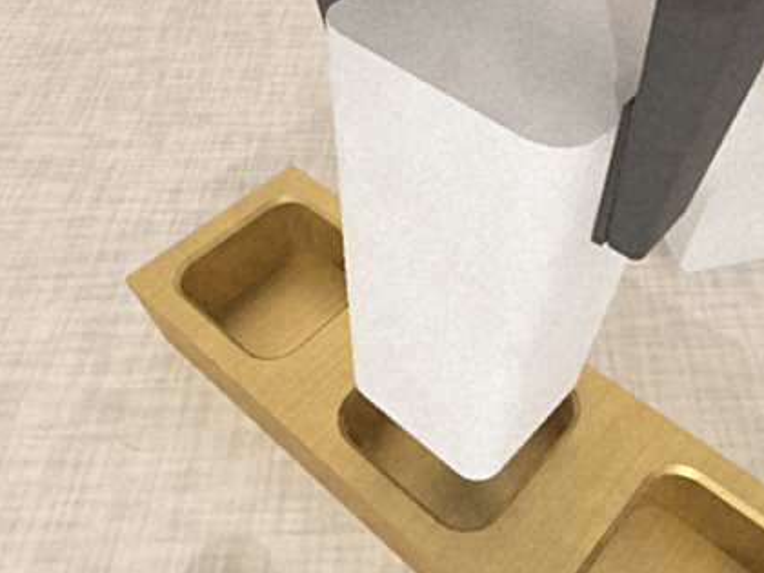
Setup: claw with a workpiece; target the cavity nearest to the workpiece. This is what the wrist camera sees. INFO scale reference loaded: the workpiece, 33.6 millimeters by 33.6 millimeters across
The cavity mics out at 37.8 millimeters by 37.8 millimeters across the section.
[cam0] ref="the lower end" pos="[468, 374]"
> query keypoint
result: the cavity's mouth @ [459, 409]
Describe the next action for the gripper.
Tilt the workpiece's back end 5° left and 3° toward the camera, pivoting on its lower end. Shift the workpiece 1.7 mm left and 2.2 mm toward the camera. Then guide it straight in.

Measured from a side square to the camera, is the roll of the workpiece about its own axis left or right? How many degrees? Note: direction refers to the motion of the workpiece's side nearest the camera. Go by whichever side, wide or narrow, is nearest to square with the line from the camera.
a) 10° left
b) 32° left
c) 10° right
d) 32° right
b
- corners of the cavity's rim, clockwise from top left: [328, 418], [451, 304], [589, 401], [470, 542]
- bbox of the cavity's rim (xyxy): [328, 304, 589, 542]
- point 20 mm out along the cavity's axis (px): [458, 359]
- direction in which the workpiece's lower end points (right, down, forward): [-0.08, 0.62, 0.78]
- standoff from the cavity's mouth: 10.6 mm
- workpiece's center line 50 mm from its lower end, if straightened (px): [469, 182]
